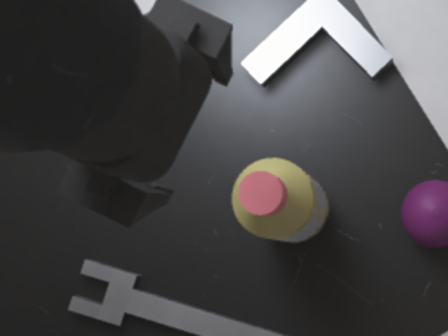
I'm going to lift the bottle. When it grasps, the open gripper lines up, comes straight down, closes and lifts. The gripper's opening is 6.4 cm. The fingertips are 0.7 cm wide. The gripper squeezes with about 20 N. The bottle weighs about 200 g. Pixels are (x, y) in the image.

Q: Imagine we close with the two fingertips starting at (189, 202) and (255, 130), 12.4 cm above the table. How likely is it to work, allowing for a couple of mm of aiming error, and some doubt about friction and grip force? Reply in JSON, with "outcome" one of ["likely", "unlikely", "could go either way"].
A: {"outcome": "unlikely"}
